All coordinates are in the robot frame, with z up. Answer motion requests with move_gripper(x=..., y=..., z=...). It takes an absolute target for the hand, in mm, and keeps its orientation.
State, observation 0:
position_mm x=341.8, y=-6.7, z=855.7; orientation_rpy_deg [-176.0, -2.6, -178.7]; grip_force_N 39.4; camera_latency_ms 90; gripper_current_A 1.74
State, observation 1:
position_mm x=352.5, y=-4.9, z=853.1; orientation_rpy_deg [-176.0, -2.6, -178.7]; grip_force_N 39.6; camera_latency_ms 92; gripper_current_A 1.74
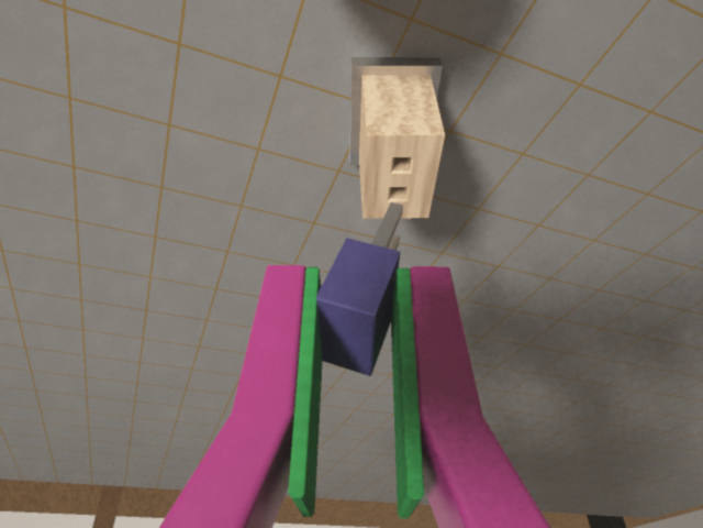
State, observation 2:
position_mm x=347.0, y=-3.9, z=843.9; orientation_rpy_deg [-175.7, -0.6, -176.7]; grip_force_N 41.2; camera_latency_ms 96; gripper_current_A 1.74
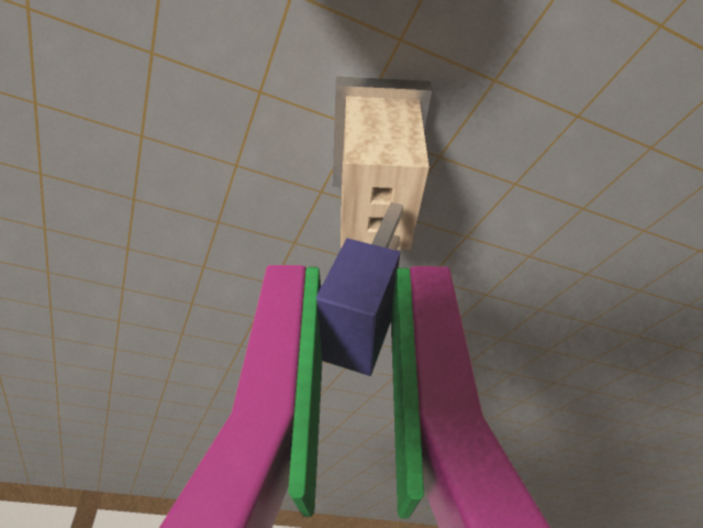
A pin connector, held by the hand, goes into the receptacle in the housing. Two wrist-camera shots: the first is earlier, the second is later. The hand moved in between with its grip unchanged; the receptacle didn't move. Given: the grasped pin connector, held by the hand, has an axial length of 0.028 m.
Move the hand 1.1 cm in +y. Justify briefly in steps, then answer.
Now at x=347.0, y=-3.9, z=843.9
Move by x=0.0, y=11.0, z=0.0
x: 347.0 + 0.0 = 347.0
y: -3.9 + 11.0 = 7.1
z: 843.9 + 0.0 = 843.9
=> move_gripper(x=347.0, y=7.1, z=843.9)
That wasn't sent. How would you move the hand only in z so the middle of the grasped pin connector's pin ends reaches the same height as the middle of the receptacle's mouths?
move_gripper(x=347.0, y=-3.9, z=840.6)
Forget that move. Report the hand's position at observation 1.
x=352.5, y=-4.9, z=853.1
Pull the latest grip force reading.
41.2 N
